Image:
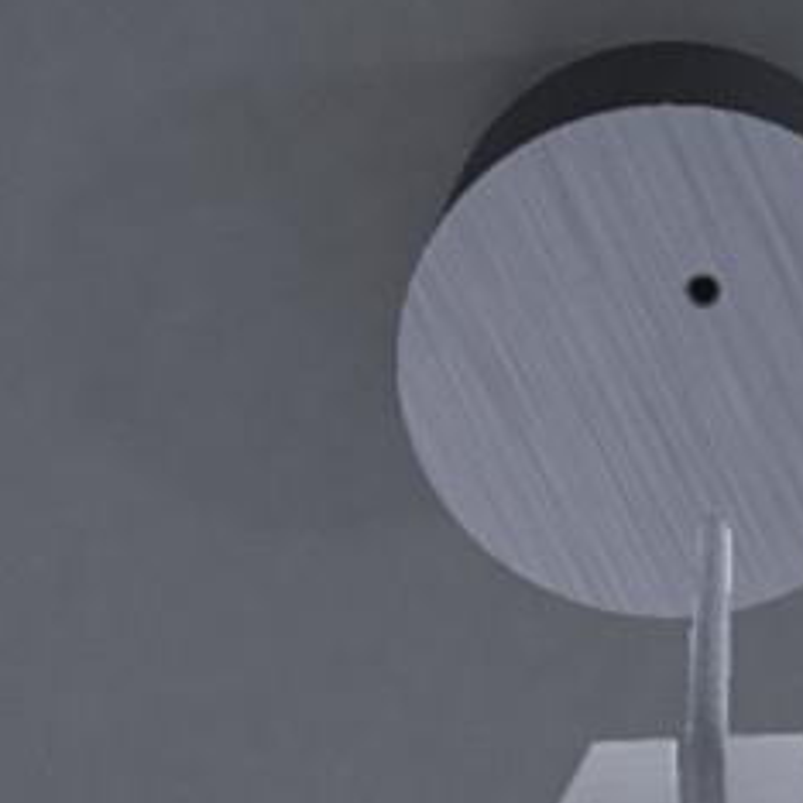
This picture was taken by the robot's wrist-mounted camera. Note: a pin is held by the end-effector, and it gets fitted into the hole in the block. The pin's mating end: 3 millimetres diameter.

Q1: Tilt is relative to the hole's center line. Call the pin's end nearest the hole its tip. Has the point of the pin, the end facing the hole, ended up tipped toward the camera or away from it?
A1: Toward the camera
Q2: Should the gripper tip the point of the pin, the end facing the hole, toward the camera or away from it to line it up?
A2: Away from it
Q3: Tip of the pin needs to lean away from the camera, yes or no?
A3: Yes
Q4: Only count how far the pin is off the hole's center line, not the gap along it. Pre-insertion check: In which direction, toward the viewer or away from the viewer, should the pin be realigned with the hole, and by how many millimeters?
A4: Toward the viewer, 7.6 mm
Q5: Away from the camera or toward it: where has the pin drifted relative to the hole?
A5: Away from it
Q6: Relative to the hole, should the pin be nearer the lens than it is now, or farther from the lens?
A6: Nearer
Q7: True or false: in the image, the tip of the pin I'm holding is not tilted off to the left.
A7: True
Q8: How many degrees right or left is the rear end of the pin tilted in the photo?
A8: 2° left.
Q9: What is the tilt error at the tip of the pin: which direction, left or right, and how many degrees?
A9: Right, 2°
